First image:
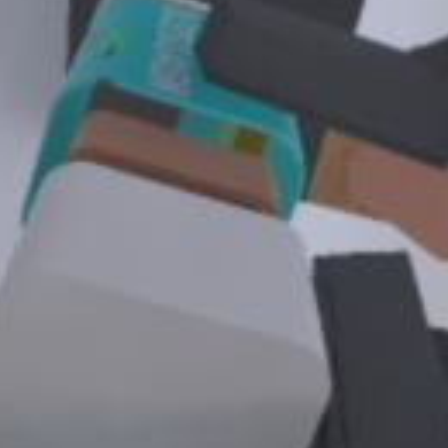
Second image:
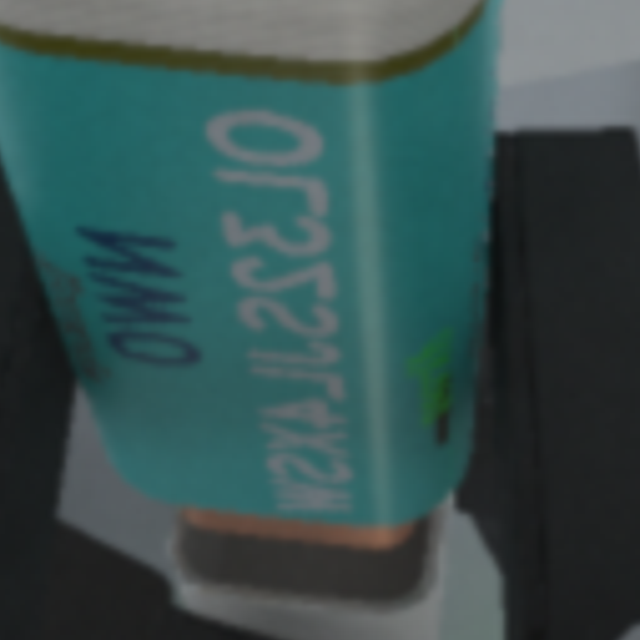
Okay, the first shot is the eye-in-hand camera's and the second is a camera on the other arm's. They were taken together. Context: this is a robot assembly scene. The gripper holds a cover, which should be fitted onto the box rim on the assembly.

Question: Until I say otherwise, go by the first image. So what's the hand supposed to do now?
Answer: It's lined up and straight, so guide it straight on.
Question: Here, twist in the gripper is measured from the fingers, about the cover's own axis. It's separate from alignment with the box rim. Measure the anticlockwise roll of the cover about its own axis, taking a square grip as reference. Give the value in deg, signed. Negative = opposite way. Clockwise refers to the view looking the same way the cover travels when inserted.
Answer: -18
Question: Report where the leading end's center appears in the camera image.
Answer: (154, 285)
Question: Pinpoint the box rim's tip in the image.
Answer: (155, 246)
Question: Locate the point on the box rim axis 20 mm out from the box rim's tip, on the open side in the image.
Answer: (145, 329)
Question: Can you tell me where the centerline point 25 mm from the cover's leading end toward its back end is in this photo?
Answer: (139, 409)
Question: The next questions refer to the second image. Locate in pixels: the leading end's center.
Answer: (318, 455)
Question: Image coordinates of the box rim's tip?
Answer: (313, 402)
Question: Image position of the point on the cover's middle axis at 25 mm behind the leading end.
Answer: (330, 555)
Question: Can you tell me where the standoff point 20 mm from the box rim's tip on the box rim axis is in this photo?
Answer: (325, 496)
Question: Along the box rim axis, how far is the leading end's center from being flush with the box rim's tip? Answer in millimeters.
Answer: 10 mm
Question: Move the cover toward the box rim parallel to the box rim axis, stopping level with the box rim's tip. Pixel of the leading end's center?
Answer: (312, 406)
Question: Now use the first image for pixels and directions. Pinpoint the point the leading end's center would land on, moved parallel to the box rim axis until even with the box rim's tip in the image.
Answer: (158, 247)
